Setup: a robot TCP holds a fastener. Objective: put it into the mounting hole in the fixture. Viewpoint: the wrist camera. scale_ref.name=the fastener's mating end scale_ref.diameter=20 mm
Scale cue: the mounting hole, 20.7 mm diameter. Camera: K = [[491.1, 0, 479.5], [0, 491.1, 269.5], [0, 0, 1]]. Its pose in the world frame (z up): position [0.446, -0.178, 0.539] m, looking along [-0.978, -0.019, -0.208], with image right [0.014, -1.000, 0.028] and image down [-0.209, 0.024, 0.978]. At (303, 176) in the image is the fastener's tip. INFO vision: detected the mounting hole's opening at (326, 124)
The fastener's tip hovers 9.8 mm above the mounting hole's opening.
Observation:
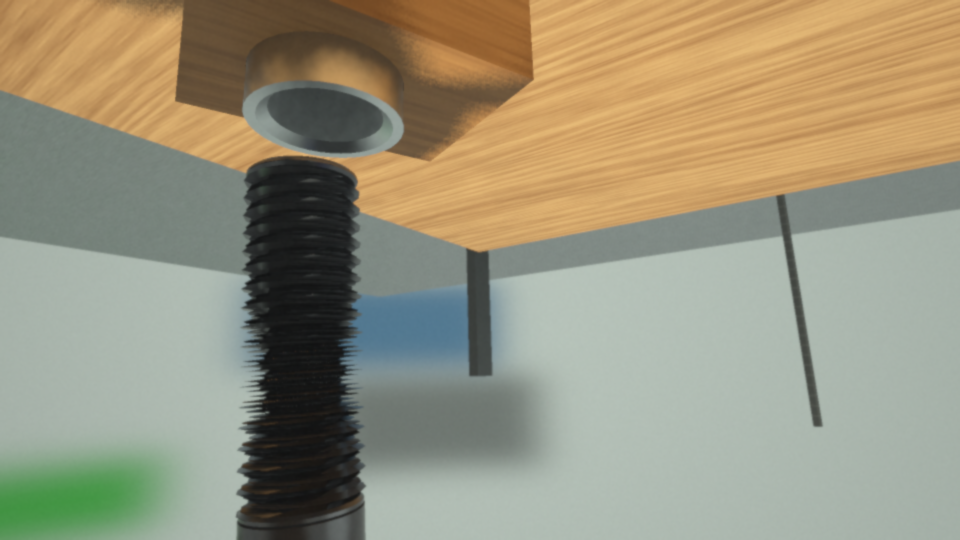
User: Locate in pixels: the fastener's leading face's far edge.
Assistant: (303, 193)
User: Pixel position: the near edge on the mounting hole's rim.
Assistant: (329, 95)
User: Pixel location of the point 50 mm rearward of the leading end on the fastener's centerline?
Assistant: (303, 463)
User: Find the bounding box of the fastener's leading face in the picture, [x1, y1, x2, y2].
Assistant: [249, 155, 354, 193]
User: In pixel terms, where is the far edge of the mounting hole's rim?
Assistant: (324, 148)
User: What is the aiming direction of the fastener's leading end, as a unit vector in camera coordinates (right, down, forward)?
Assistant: [-0.07, -0.98, 0.19]
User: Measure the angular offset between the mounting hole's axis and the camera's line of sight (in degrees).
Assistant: 62°
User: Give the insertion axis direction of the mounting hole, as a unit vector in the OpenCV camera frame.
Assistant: [-0.03, -0.98, 0.21]
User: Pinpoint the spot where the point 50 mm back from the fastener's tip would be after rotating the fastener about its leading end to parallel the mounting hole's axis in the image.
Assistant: (289, 465)
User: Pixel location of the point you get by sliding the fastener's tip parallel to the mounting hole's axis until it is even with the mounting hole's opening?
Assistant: (306, 127)
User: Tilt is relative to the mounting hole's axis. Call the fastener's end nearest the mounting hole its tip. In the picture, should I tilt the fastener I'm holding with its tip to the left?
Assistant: No
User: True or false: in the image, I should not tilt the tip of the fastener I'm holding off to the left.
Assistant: True
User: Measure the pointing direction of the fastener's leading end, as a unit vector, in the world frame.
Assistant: [0.02, 0.04, -1.00]
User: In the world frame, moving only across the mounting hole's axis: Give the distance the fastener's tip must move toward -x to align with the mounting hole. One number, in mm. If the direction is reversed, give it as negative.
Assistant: -0.8
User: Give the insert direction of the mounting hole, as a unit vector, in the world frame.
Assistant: [0.00, 0.00, -1.00]
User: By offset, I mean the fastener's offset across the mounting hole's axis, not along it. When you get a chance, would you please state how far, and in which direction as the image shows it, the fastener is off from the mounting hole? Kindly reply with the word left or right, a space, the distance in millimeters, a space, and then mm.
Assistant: left 3.6 mm
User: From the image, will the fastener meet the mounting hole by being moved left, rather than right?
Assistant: No
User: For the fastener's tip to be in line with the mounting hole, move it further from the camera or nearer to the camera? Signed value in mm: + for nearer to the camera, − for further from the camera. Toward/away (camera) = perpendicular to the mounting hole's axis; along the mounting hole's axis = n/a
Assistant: 2.0
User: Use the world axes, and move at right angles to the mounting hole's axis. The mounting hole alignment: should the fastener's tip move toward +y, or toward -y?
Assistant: -y
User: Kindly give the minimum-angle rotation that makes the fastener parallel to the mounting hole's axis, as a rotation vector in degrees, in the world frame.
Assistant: [-2, 1, 0]
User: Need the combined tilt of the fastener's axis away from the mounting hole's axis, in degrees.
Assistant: 3°
